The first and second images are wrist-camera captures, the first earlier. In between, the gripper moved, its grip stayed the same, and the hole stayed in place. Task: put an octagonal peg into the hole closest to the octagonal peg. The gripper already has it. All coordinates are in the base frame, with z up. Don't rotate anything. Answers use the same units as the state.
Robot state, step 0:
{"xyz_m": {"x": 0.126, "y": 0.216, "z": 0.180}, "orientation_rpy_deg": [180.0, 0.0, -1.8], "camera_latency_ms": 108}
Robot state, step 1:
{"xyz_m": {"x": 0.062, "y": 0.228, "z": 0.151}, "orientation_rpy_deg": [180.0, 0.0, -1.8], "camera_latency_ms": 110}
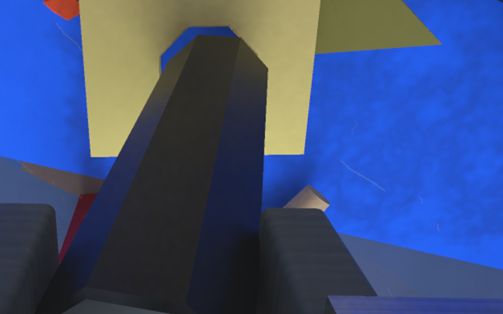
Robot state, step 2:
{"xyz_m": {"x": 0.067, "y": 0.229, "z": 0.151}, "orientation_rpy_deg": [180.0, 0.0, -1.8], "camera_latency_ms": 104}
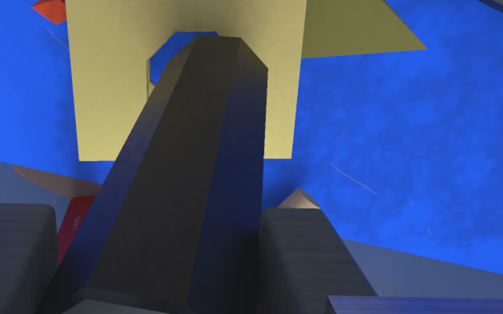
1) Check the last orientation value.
[180.0, 0.0, -1.8]
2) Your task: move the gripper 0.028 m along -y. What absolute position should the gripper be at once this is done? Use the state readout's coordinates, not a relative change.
{"x": 0.067, "y": 0.201, "z": 0.151}
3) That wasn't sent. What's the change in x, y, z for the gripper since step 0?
{"x": -0.059, "y": 0.013, "z": -0.029}
